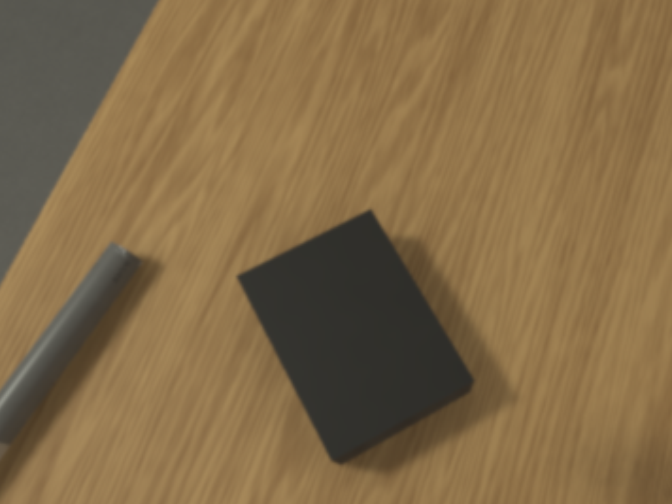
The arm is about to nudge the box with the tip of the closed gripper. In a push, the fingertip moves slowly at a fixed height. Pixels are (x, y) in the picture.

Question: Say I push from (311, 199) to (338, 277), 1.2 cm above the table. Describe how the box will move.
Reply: It slides along with almost no turn.
